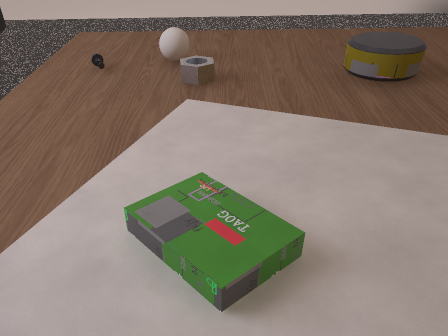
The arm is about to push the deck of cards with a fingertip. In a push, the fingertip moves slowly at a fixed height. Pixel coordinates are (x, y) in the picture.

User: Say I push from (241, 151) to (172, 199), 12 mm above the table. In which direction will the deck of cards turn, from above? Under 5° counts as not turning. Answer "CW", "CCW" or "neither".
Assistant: CCW
